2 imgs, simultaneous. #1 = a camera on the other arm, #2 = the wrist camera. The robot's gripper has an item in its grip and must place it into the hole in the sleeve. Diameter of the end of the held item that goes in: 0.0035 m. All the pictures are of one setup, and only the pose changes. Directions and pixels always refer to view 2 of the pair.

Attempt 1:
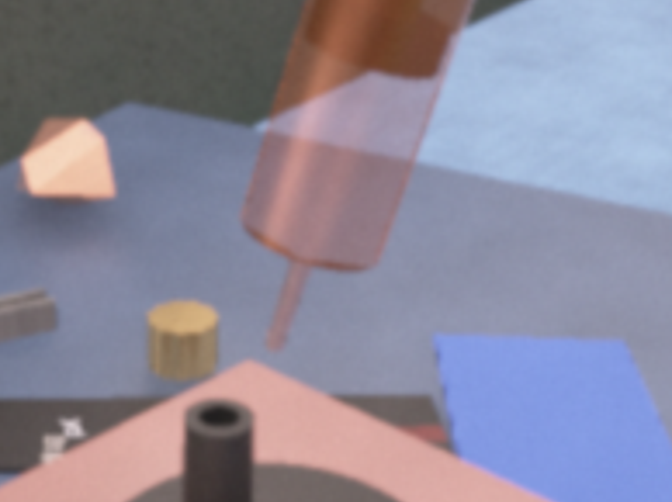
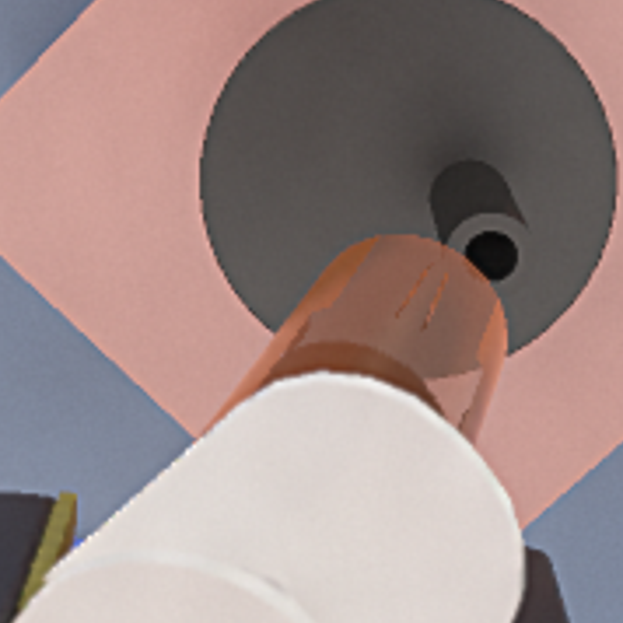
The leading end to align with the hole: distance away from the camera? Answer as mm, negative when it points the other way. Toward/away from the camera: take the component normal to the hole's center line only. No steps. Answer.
4.7

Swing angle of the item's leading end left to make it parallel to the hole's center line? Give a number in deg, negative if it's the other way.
14

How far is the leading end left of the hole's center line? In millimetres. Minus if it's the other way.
6.9

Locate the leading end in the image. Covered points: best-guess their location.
(436, 273)

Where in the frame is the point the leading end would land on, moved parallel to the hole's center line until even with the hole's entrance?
(428, 237)

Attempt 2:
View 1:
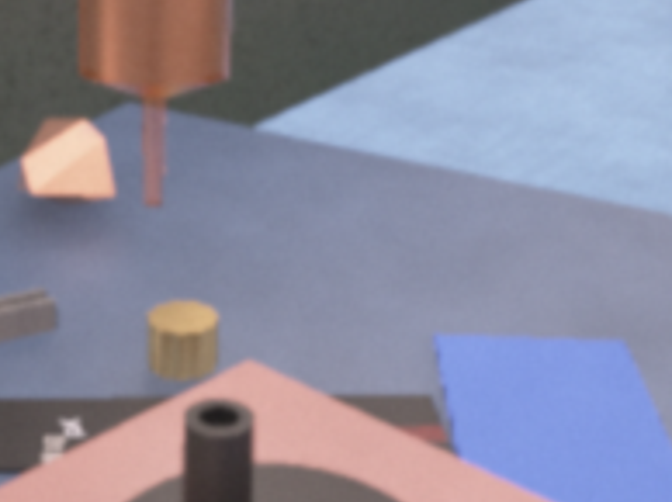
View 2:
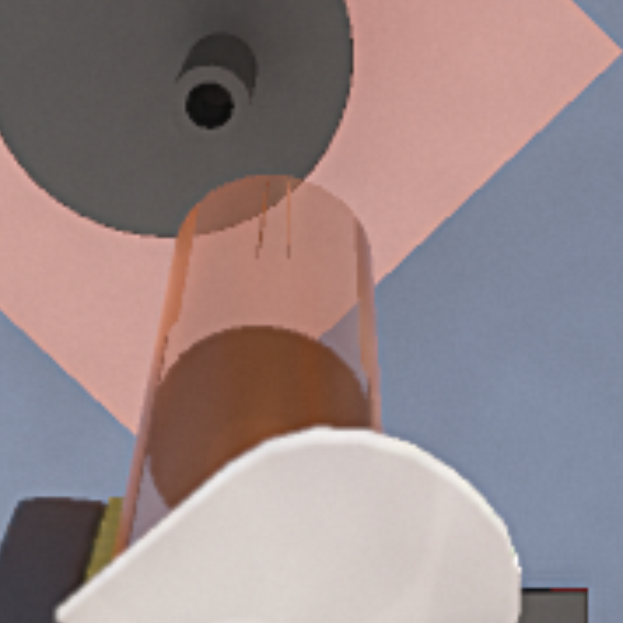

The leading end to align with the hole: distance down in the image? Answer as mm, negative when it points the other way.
-1.9

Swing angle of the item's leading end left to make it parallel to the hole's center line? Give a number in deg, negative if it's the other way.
0

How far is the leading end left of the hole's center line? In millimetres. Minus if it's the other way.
-10.5

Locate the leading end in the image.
(277, 187)

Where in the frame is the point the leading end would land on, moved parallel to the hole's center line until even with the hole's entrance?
(283, 119)

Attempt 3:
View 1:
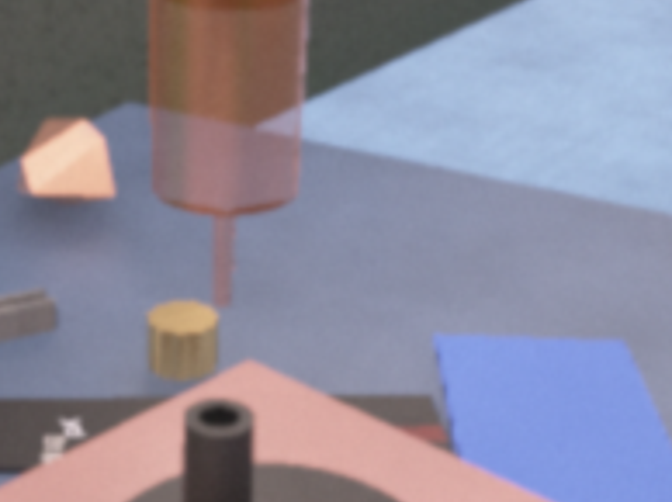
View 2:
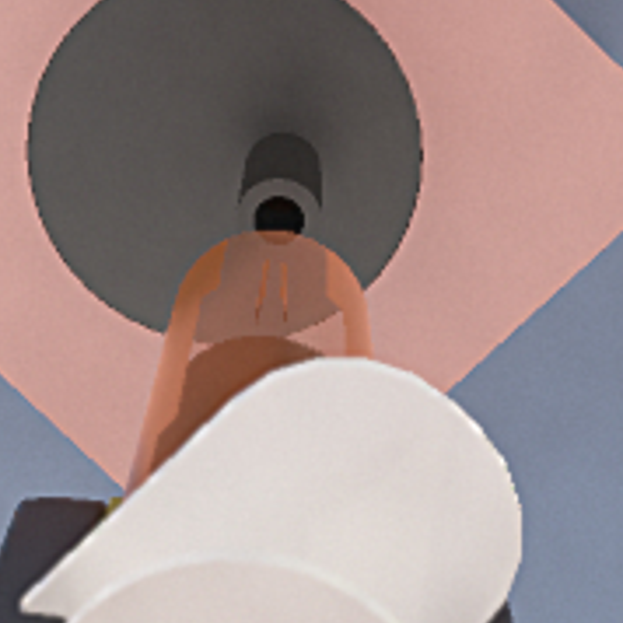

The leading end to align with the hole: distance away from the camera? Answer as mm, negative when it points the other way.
0.0

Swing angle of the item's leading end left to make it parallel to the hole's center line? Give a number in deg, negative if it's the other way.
0

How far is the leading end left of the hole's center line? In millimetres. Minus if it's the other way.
0.0

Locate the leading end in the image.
(275, 268)

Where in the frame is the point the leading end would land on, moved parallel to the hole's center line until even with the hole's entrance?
(278, 220)
